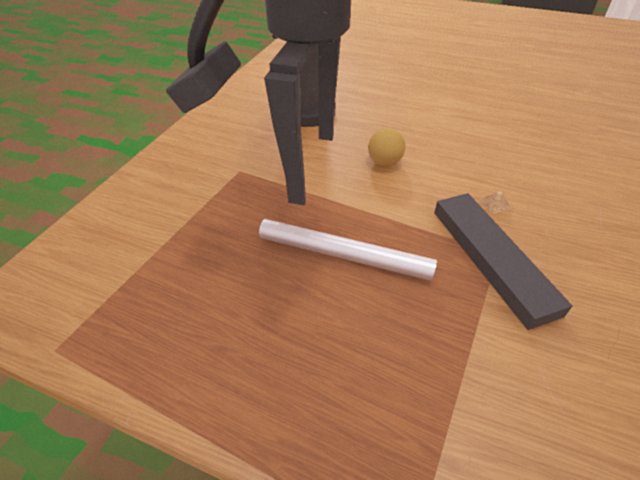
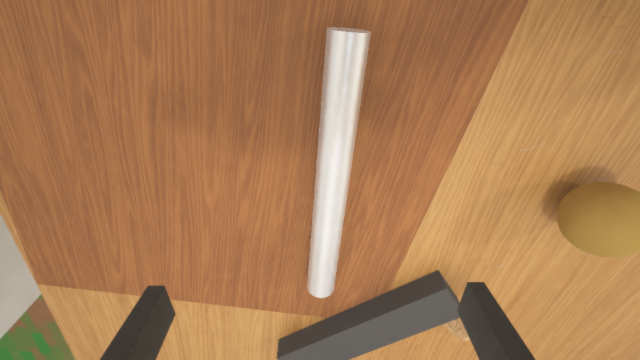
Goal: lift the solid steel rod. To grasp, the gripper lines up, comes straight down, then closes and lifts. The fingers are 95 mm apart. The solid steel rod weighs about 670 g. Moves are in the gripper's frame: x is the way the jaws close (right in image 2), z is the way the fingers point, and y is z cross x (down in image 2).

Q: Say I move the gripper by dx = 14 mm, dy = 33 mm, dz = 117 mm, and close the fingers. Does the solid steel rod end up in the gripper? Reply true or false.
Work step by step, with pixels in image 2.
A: Open fingertips: (268, 189) and (402, 188)
Their height above the table: 9 mm
Way in: clear.
The fingers overlap it by 14 mm from their tips.
Width at the pads: 23 mm
Once gripped, the pads press on it head-on.
Weight: about 670 g
Center of mass: (331, 189), 1 mm horizontally from the middle of where it's gripped
The pads can hold that.
Answer: true

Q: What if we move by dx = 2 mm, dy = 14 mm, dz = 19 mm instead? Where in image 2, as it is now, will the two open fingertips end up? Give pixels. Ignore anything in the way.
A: (203, 282) and (439, 280)

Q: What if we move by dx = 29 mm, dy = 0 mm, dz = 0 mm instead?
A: (259, 299) and (548, 296)

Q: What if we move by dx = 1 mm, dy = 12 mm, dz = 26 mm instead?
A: (205, 266) and (433, 263)

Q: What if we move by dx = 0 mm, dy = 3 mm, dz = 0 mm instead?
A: (173, 307) and (459, 303)

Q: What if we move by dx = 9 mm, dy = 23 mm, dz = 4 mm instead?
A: (215, 331) and (467, 327)

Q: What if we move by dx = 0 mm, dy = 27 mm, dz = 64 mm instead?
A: (230, 233) and (402, 231)

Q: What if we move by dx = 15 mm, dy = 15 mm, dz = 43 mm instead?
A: (247, 243) and (447, 240)

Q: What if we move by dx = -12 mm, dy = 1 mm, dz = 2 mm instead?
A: (137, 297) and (423, 294)
